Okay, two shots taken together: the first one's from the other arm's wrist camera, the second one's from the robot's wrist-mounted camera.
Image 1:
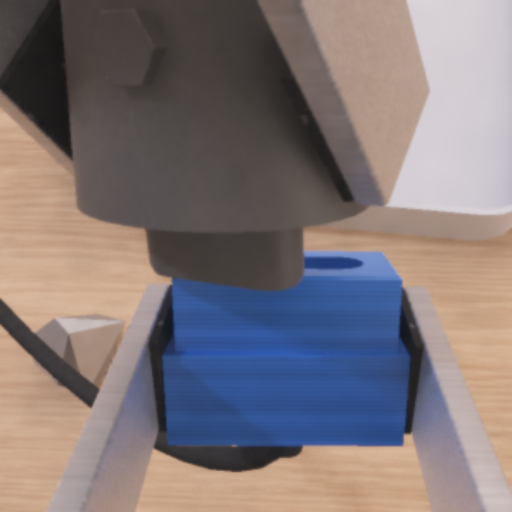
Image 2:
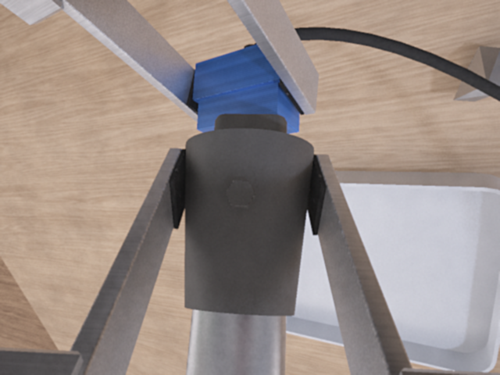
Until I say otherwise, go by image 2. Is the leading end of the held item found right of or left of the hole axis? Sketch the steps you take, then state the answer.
Leading end at [250, 119], hole at [247, 131]
Gap along the axis ≈ 0.9 mm
Pushed straight in, it lands at [251, 116]
Its miss has a component of 3.1 px right
Scale that way ≈ 3.22 px/mm
Offset = 3.1 / 3.22 = 1.0 mm
So: Right
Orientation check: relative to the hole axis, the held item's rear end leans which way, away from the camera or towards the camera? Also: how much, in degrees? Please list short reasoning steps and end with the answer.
Leading end at [250, 119]
50 mm back along its center line: [239, 301]
If it were straight, that would be at [242, 299]
The difference has a component of 3.1 px towards the camera
At about 0.6 px/mm, that's 3.1 / 0.6 = 5.2 mm
Its rear end leans asin(5.2 / 50) = 6° that way, so its leading end points away from the camera
So: 6 degrees towards
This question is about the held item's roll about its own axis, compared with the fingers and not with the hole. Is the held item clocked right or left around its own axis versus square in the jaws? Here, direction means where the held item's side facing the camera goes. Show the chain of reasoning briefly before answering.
Across its leading end, its midline runs from [217, 119] to [285, 120]
Square in the fingers, that would run from [217, 117] to [284, 121]
So it's rolled about 5° left
So: Left
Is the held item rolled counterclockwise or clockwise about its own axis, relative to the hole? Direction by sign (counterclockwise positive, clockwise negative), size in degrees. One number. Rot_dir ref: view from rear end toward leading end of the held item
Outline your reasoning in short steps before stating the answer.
Across its leading end, its midline runs from [217, 119] to [285, 120]
Matched to the hole, that would run from [223, 125] to [281, 112]
So it's rolled about 26° clockwise
So: -26
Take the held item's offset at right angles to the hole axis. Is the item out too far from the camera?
No
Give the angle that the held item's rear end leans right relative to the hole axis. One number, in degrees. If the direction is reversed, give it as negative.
-1
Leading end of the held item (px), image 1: [225, 274]
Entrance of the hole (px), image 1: [286, 262]
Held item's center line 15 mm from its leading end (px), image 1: [215, 150]
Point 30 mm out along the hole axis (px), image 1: [288, 27]
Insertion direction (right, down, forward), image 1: [-0.01, 0.94, 0.33]
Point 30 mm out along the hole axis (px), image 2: [242, 222]
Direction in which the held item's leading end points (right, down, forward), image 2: [0.06, -0.96, 0.29]
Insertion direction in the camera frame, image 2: [0.05, -0.98, 0.19]
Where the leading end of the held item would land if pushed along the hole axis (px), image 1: [225, 281]
